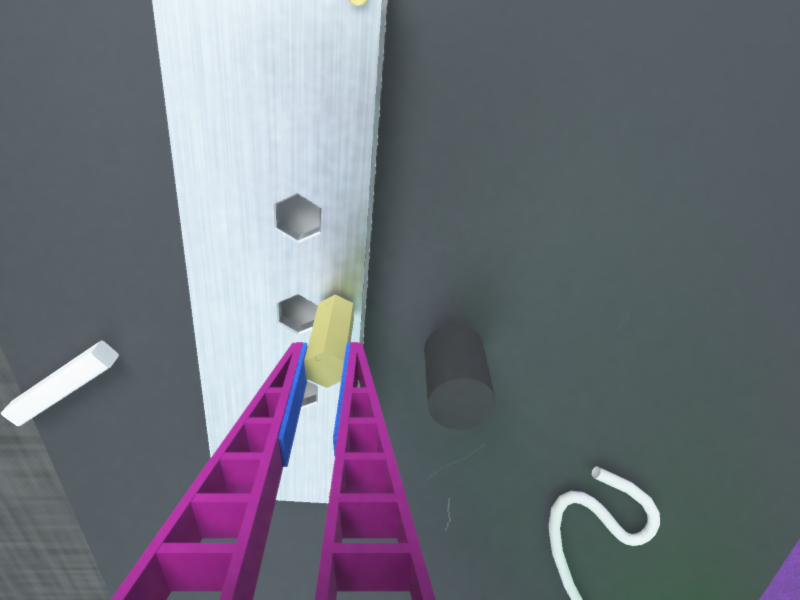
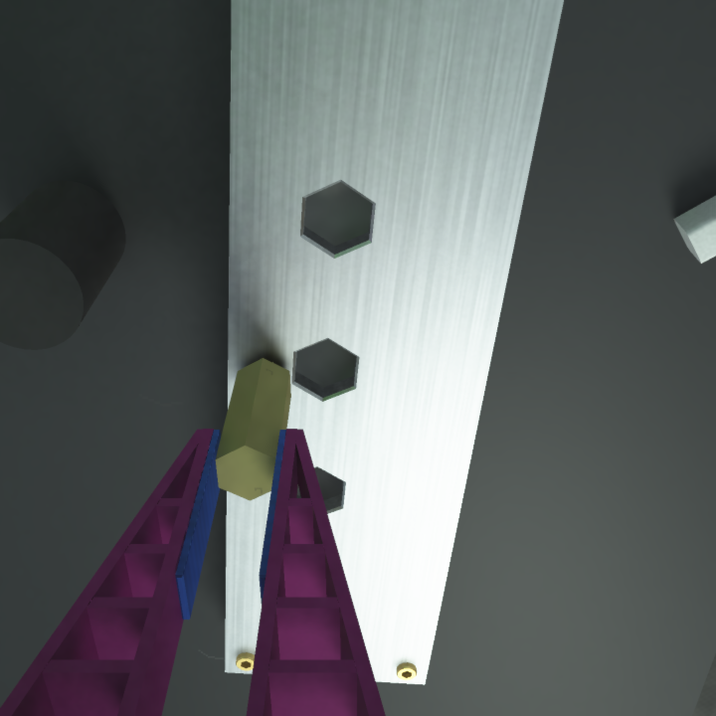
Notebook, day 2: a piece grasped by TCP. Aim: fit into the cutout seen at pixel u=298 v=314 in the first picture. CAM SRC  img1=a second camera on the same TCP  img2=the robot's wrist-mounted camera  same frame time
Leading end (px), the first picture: x=336, y=311
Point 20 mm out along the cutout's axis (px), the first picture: x=286, y=353
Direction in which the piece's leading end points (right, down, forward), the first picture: [0.00, -0.52, 0.86]
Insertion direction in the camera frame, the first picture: [0.00, -0.52, 0.86]
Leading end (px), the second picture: x=264, y=383
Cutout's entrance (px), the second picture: x=325, y=370
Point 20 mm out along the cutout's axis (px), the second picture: x=321, y=428
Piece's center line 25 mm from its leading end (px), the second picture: x=250, y=460
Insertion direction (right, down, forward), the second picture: [0.00, -0.52, 0.86]
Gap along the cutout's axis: 1.5 mm
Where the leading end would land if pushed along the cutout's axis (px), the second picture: x=265, y=379
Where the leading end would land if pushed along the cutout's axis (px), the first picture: x=336, y=308
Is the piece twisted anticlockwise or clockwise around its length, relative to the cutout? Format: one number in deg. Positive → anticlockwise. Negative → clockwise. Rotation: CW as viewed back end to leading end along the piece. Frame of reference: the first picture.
5.3
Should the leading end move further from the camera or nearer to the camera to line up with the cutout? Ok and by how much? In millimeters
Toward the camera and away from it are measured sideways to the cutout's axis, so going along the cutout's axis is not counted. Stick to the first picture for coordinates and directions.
Further, 5.5 mm
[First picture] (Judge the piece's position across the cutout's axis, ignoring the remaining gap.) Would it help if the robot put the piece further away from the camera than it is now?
Yes
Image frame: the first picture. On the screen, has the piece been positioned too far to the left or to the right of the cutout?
It has been positioned too far to the right.
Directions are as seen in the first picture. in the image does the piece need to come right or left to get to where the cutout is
left
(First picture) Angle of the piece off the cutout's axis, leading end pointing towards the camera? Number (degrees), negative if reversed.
0.0
